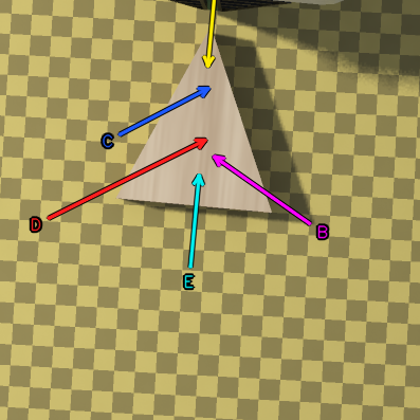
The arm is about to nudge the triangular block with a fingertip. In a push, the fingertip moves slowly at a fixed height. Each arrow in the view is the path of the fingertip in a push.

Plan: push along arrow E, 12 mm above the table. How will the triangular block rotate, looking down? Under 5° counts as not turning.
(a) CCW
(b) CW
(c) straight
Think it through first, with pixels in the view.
The push goes from (190, 266) to (199, 175).
In the view, it goes mostly up.
The center of mass is at (200, 146).
The push's line passes through the center of mass.
Pushing up, through the center of mass, slides it with almost no turn.
Answer: c
